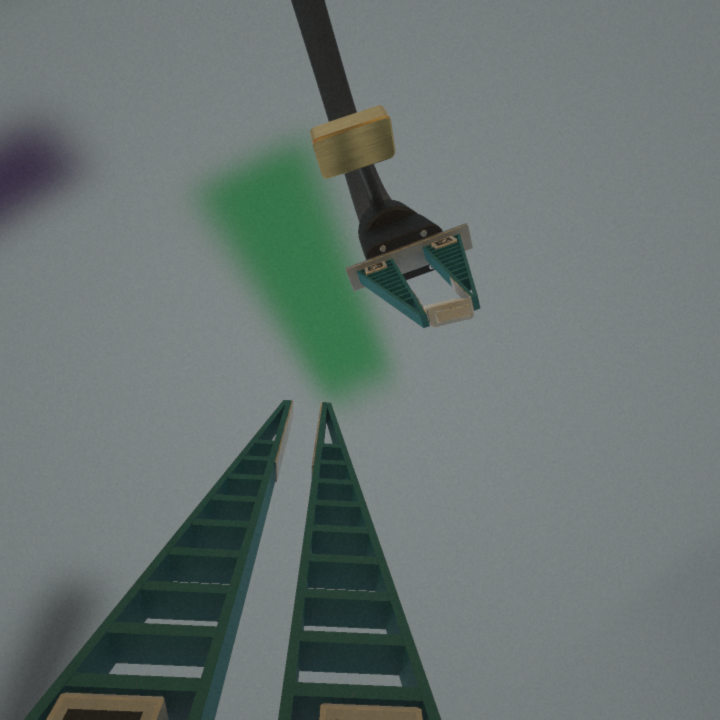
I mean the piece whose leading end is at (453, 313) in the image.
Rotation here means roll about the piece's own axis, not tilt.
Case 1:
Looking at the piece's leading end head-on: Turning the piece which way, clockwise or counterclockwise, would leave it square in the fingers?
counterclockwise
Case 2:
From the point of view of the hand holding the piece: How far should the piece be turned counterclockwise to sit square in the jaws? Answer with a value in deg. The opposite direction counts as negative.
-6
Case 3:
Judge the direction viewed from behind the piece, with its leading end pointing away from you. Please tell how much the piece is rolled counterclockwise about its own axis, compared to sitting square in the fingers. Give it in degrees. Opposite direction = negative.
6
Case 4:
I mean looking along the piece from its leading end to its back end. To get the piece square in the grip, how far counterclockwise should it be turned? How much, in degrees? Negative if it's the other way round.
6
